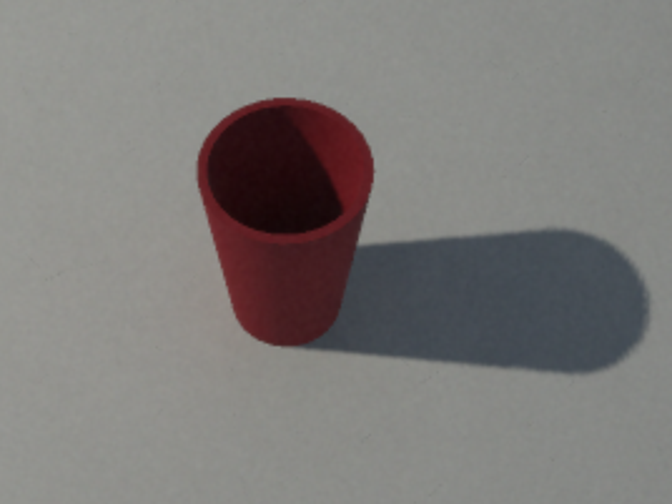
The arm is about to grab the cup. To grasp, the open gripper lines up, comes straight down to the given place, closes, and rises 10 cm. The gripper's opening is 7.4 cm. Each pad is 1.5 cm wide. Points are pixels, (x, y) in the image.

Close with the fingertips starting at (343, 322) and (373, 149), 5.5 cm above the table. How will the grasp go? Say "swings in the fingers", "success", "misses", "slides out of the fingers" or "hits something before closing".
slides out of the fingers
